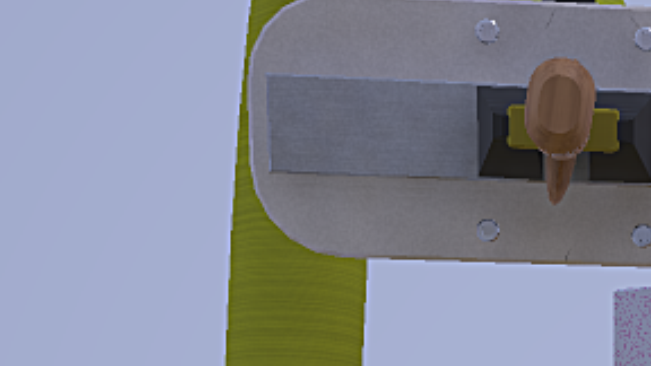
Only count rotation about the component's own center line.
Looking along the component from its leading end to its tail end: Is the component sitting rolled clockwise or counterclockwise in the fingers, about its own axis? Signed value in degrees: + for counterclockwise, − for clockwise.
-8.5
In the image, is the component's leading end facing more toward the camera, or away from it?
Toward
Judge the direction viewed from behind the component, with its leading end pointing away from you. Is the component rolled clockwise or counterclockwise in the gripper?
Counterclockwise
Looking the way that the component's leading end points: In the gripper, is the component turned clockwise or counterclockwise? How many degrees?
Counterclockwise, 8.5°
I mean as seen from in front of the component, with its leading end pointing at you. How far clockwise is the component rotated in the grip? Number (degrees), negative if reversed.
8.5
